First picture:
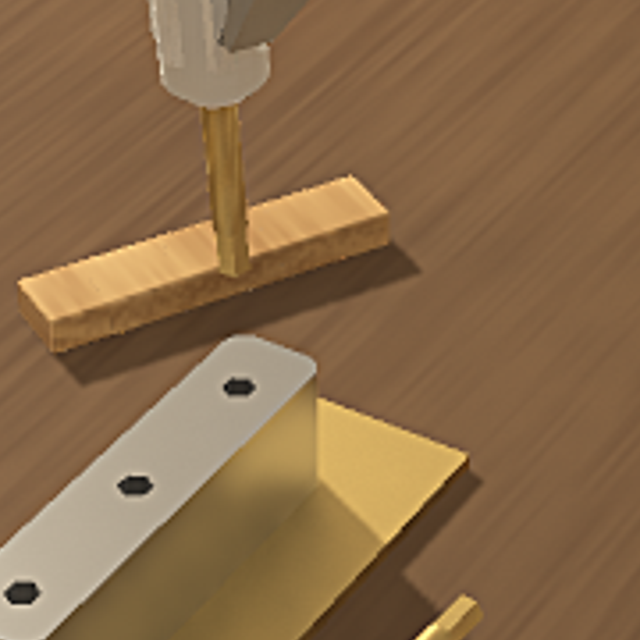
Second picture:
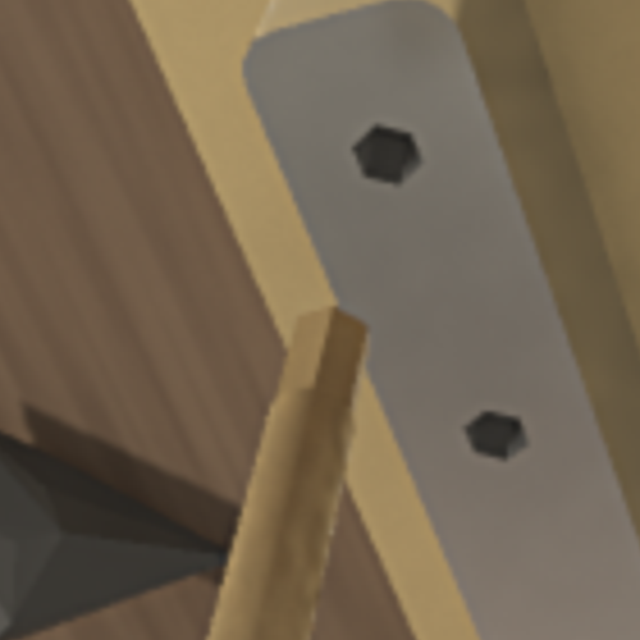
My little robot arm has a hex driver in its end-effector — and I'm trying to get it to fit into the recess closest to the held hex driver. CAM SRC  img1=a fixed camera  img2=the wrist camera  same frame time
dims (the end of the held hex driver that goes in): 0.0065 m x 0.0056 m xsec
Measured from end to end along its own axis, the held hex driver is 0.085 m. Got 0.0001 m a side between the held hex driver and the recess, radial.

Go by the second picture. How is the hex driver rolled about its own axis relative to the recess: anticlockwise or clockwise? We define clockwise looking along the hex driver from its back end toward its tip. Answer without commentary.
Clockwise

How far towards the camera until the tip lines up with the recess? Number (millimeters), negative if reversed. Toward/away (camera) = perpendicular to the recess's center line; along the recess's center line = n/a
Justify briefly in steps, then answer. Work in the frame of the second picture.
The second picture: tip at (333, 332), recess at (387, 155)
The first picture: tip at (234, 267), recess at (238, 387)
Let g be the gap along the axis, d the offset away from the second picture's camera, and s the offset to the right in the second picture
s ≈ 0.0 mm
In the second picture it looks 14.7 mm out along the axis: 0.53 g + 0.85 d = 14.7
In the first picture it looks 21.9 mm out along the axis: 0.79 g - 0.23 d - 0.57 s = 21.9
Solving: g = 27.7 mm, d = 0.0 mm
=> 0.0

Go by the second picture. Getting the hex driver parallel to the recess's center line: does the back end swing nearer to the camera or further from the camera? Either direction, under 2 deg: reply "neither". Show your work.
Tip at (333, 332)
20 mm back along its center line: (288, 516)
If it were straight, that would be at (282, 501)
The difference has a component of 13.6 px further from the camera
At about 10.21 px/mm, that's 13.6 / 10.21 = 1.3 mm
Its back end leans asin(1.3 / 20) = 4° that way, so its tip points nearer to the camera
=> Nearer
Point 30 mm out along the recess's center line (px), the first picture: (234, 257)
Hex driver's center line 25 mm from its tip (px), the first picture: (223, 157)
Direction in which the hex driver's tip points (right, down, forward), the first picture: [0.05, 0.74, 0.68]
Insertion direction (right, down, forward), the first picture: [0.00, 0.78, 0.63]
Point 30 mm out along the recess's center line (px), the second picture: (328, 350)
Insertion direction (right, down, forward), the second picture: [0.27, -0.56, 0.78]
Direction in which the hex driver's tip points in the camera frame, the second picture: [0.24, -0.62, 0.74]
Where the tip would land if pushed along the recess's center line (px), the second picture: (387, 155)
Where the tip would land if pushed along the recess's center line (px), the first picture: (238, 387)
